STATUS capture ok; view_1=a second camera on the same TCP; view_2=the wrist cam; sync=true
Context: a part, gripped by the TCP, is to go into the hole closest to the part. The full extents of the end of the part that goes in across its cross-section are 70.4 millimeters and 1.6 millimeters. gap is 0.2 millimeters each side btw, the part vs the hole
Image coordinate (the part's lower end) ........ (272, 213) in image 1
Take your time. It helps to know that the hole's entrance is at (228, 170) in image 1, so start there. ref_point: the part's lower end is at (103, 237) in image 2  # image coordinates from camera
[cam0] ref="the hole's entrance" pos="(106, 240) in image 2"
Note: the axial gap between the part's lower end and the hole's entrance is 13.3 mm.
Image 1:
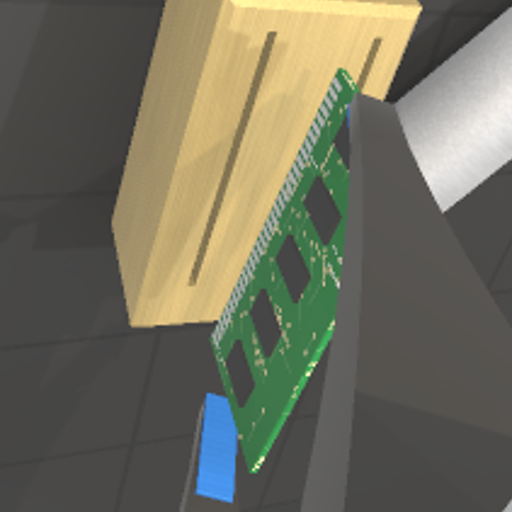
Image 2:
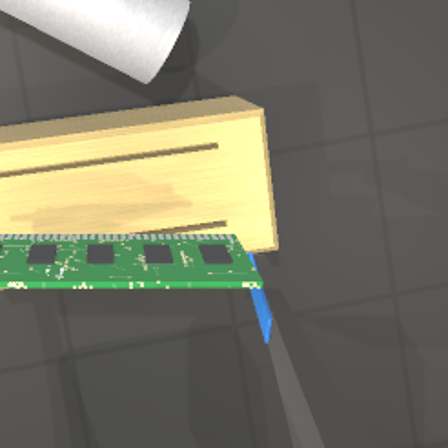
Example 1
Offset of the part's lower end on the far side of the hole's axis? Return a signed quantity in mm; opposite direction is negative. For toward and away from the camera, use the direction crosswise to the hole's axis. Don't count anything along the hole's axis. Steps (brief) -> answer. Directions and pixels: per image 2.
Image 2: leading end at (103, 237), hole at (106, 240)
Image 1: leading end at (272, 213), hole at (228, 170)
Let g be the gap along the axis, d the offset away from image 2's camera, and s the offset to the right in image 2
s ≈ -0.8 mm
In image 2 it looks -0.9 mm out along the axis: 0.33 g + 0.94 d + 0.01 s = -0.9
In image 1 it looks 10.9 mm out along the axis: 0.73 g - 0.3 d + 0.62 s = 10.9
Solving: g = 13.3 mm, d = -5.6 mm
So: -5.6
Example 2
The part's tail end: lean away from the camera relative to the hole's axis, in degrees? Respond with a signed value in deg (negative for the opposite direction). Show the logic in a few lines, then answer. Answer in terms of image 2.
If it were straight, the part would be seen about 19° from end-on
It's seen about 19° from end-on
Its tail end leans 19 - 19 = 0°
So: 0
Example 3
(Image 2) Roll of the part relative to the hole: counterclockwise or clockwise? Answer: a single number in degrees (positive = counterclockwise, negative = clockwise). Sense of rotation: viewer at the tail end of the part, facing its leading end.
-7
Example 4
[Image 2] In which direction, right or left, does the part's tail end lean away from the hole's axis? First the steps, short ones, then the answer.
Leading end at (103, 237)
30 mm back along its center line: (103, 283)
If it were straight, that would be at (110, 282)
The difference has a component of 7.3 px left
At about 4.53 px/mm, that's 7.3 / 4.53 = 1.6 mm
Its tail end leans asin(1.6 / 30) = 3° that way, so its leading end points right
So: left
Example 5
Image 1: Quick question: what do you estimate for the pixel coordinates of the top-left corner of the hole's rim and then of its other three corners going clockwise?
(266, 35), (276, 36), (196, 282), (188, 282)
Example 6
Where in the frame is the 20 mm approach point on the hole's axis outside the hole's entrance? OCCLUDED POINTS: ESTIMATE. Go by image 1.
(253, 243)
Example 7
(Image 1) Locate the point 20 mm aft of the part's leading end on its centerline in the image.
(305, 290)
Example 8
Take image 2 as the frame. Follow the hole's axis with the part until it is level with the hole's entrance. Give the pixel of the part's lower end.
(100, 221)
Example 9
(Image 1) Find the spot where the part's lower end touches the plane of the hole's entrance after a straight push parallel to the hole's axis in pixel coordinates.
(254, 166)
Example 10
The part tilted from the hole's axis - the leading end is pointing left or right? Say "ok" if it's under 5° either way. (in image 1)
ok
